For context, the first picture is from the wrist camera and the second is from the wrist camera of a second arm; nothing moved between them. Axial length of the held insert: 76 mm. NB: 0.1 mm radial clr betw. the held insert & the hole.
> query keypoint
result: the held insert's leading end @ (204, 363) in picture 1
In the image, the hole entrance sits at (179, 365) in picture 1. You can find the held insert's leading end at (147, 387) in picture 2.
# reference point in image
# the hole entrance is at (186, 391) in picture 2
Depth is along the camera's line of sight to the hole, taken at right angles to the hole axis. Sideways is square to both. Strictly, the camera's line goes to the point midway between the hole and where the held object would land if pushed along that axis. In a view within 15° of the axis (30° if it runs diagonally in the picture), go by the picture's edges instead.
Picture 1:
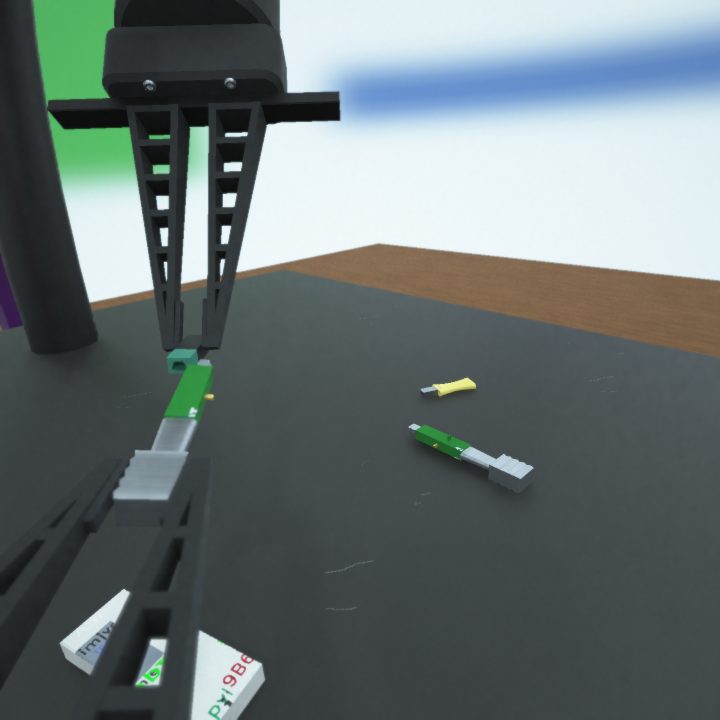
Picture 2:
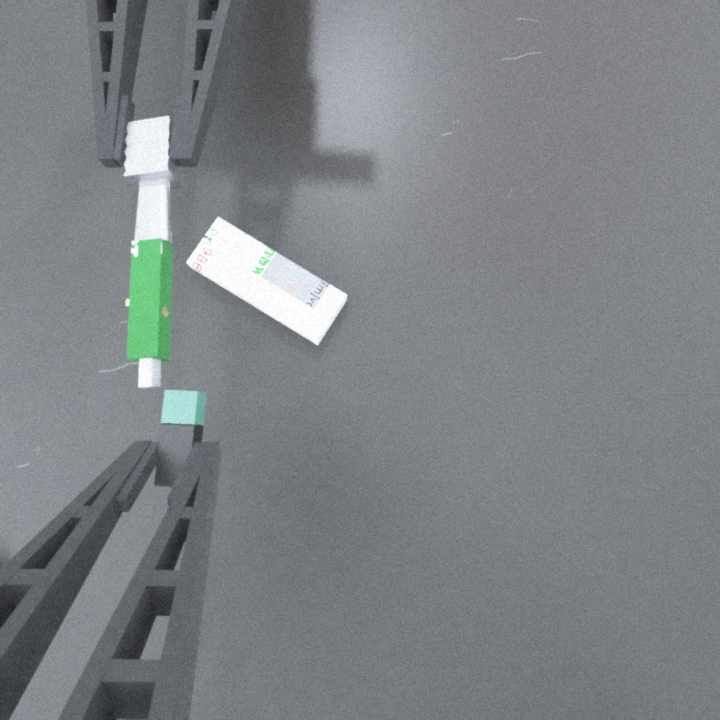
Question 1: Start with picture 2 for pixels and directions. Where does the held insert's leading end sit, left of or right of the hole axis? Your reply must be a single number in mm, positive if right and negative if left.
-9.4

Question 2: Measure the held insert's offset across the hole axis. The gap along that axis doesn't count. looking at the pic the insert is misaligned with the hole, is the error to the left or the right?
to the left

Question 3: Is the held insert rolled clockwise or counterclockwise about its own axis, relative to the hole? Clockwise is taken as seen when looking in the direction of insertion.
Clockwise

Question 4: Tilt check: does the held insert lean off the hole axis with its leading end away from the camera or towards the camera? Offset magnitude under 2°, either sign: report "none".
Towards

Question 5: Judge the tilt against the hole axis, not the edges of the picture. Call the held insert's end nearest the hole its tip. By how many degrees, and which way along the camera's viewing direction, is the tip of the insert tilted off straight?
4.9° toward the camera
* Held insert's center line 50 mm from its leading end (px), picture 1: (171, 444)
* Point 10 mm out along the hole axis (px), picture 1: (169, 377)
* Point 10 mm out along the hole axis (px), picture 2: (190, 354)
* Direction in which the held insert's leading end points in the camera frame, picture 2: [0.06, 0.98, -0.20]
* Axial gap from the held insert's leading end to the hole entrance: 0.5 mm
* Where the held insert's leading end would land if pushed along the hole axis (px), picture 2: (147, 389)
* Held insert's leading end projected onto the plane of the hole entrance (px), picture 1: (205, 362)

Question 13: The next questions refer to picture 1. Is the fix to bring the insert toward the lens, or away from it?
Away from the lens, 7.2 mm.

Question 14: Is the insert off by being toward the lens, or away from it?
Toward the lens, 7.2 mm.
